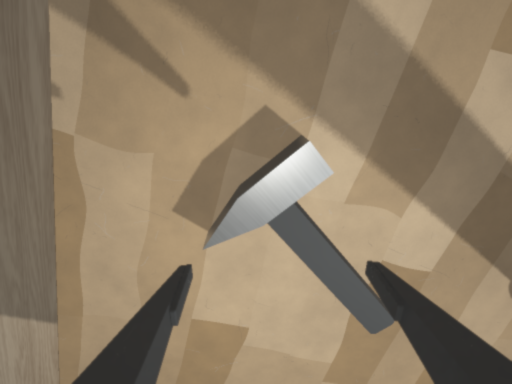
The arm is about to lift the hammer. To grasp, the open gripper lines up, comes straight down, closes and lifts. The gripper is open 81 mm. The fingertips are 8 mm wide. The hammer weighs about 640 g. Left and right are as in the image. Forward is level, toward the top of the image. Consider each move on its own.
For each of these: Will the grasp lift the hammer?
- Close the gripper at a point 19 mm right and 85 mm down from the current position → No
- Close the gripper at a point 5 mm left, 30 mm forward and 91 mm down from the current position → No
